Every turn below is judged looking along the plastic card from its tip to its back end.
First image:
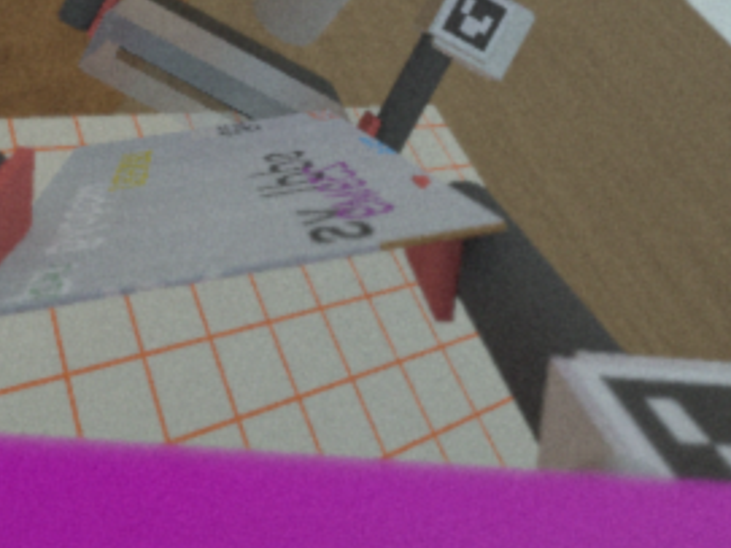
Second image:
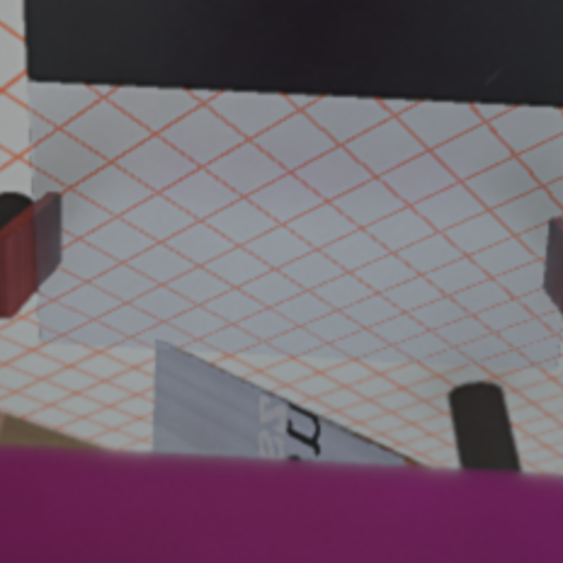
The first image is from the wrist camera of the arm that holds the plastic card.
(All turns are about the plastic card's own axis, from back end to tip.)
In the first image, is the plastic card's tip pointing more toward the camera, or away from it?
Away
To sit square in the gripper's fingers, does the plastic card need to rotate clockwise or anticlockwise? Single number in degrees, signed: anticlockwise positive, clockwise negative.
12
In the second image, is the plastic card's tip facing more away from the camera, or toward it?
Toward
